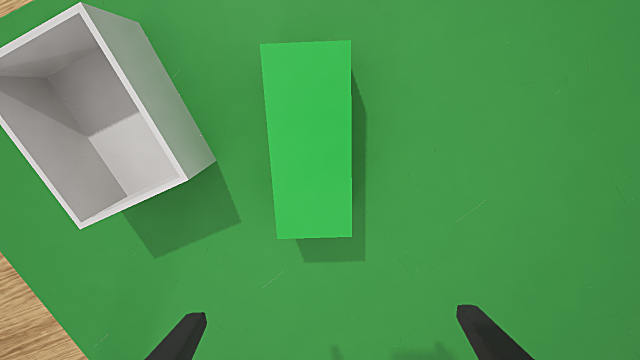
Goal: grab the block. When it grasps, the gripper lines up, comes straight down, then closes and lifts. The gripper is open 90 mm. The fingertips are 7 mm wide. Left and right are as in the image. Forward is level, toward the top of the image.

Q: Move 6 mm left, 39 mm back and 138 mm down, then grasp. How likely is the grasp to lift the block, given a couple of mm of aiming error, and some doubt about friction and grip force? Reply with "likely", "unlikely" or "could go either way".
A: unlikely

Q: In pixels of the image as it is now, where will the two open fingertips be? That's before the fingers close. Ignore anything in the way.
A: (264, 234) and (371, 231)

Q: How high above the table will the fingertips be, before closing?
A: 21 mm
